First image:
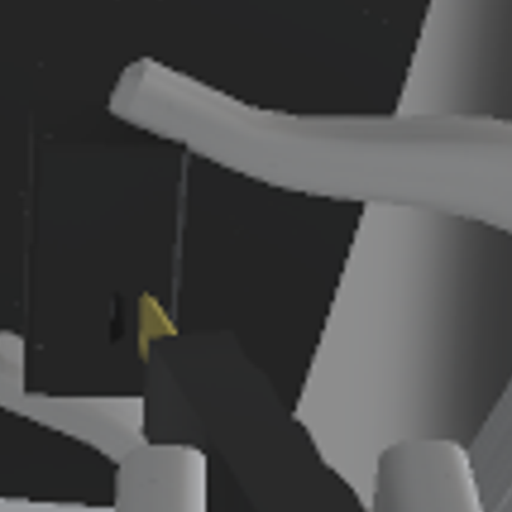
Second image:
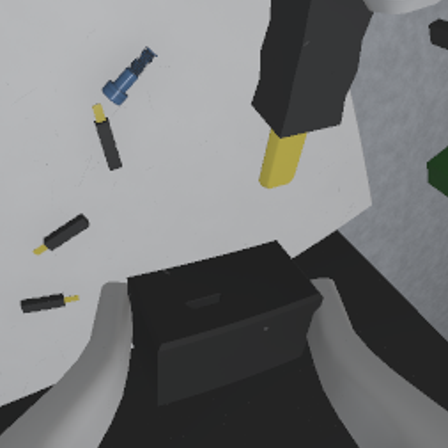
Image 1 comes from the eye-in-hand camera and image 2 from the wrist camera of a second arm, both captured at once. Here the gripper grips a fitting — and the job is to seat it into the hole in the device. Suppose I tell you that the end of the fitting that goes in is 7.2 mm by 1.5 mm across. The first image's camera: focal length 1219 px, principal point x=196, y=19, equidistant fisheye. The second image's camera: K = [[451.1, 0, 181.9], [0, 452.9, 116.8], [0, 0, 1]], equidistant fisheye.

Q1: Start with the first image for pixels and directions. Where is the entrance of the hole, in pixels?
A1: x=118, y=318
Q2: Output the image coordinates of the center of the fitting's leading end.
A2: x=146, y=319
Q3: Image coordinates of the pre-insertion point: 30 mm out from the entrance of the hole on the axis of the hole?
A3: x=143, y=430
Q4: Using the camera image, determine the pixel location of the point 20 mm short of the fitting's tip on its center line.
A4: x=205, y=412
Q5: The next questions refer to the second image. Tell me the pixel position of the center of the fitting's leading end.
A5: x=277, y=183
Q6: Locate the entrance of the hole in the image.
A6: x=205, y=301
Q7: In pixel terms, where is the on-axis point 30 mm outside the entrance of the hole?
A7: x=219, y=171
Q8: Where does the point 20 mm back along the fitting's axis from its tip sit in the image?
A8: x=304, y=81
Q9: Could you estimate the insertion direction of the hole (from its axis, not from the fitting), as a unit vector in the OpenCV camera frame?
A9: [-0.04, 0.90, 0.44]
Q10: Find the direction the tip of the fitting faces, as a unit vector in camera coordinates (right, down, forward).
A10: [-0.07, 0.81, 0.59]
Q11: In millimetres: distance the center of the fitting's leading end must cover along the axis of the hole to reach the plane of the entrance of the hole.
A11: 25.4 mm
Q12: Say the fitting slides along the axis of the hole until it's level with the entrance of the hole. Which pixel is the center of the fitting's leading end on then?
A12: x=256, y=287
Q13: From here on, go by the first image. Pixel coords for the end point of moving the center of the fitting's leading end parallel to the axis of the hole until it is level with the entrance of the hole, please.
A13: x=124, y=237
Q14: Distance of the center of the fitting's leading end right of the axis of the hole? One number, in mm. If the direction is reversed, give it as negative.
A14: 3.2
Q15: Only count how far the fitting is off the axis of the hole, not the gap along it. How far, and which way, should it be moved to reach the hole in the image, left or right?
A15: 3.2 mm left
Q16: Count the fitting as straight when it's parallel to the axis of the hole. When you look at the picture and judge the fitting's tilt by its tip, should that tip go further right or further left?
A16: The tip should go further right.
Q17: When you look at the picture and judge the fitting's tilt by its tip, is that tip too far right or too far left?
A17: The tip is too far left.
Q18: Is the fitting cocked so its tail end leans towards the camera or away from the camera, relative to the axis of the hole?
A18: Away
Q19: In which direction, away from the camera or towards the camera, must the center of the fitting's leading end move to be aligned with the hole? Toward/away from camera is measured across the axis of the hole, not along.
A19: Away
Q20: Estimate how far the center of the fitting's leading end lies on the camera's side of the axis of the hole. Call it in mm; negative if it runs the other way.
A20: 10.8
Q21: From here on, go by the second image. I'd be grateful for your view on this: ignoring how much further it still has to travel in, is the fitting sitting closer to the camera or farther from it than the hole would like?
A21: farther
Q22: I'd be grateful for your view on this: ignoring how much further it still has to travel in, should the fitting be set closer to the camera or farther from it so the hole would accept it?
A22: closer
